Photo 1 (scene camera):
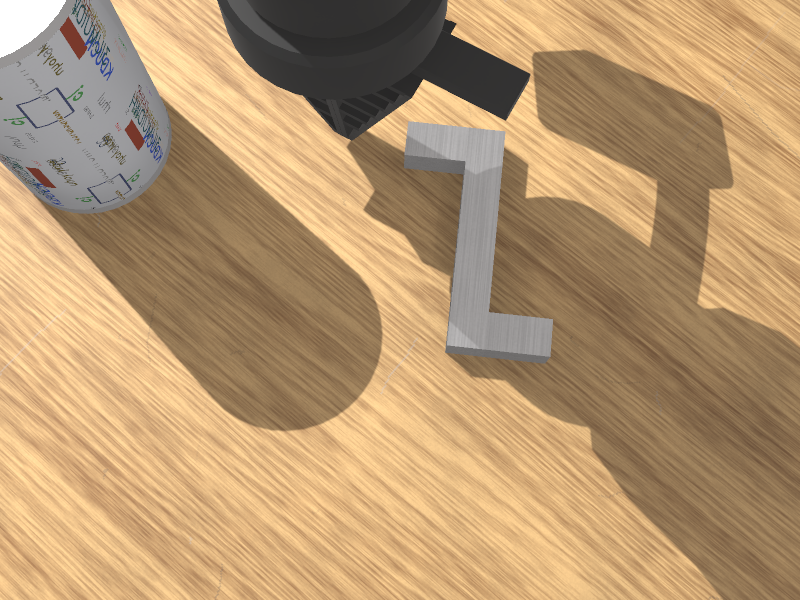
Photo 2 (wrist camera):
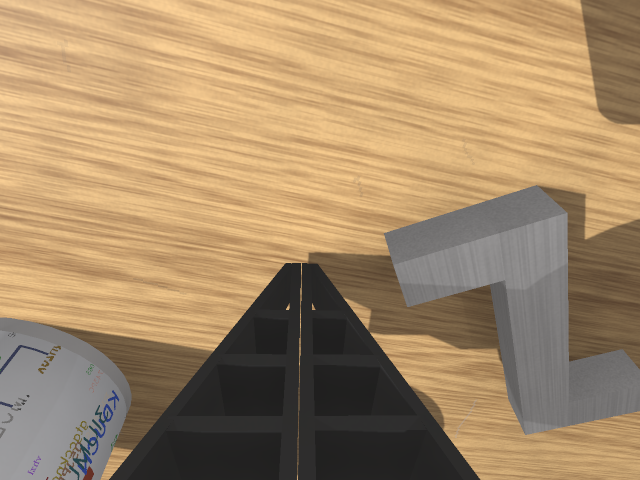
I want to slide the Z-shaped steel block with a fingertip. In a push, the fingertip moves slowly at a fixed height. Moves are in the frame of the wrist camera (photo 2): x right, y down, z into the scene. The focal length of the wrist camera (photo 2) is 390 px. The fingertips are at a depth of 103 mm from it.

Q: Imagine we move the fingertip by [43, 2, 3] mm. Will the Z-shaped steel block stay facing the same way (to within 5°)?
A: No.

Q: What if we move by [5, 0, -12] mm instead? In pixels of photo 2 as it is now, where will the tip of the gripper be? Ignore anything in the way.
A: [321, 283]

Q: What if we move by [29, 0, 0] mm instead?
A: [409, 278]

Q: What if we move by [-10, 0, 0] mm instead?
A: [262, 277]
